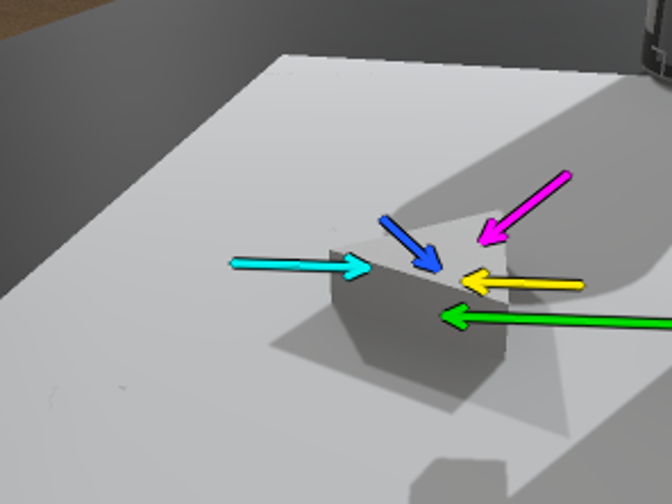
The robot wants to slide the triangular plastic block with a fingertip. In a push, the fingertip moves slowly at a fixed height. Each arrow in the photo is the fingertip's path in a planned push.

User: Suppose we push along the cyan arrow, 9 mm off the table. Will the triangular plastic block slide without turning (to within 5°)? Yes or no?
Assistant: Yes
